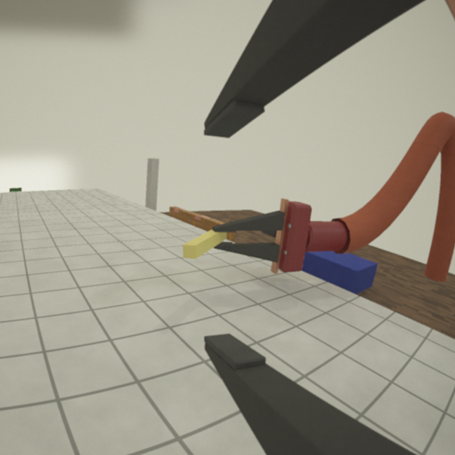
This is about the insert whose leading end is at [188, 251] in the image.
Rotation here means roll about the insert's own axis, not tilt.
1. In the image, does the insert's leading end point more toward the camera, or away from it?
toward

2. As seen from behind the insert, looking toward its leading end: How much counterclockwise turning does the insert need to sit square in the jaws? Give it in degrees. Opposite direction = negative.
7

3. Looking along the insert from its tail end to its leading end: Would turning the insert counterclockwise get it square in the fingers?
yes
